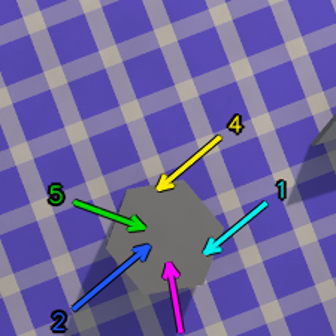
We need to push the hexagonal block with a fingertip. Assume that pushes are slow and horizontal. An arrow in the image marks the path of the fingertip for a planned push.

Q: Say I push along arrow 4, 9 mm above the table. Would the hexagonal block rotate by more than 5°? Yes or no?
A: Yes
